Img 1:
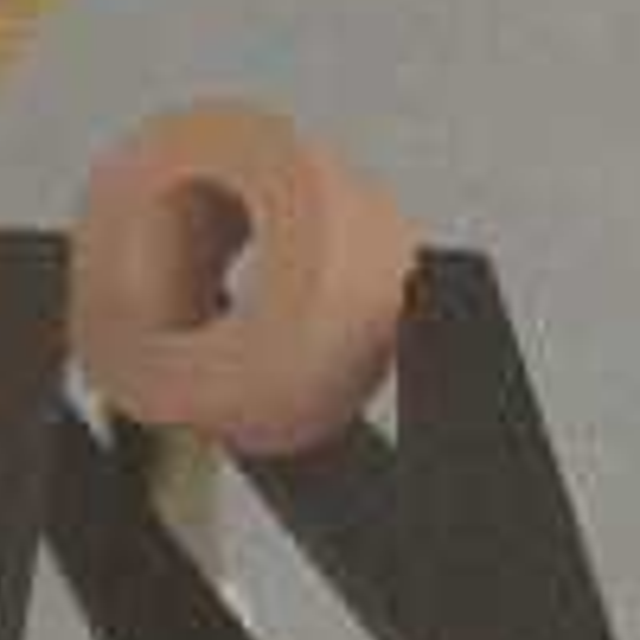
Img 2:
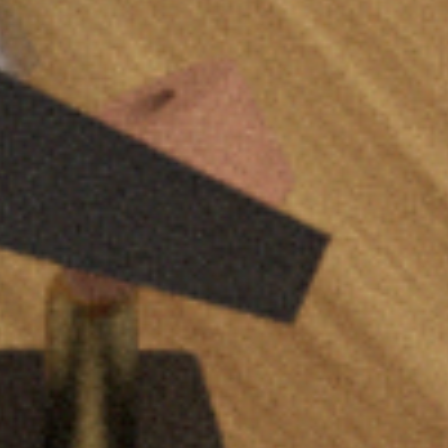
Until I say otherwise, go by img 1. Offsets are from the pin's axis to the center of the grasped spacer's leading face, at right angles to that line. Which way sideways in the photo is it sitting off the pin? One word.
right
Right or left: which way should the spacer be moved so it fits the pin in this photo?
left
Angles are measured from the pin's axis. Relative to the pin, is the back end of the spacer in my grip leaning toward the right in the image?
No
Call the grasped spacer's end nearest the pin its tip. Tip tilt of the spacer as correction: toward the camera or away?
As correction, the tip should be tilted 4° toward the camera.
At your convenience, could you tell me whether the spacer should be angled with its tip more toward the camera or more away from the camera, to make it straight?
Toward
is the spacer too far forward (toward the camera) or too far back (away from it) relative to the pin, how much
too far back, 1.6 mm
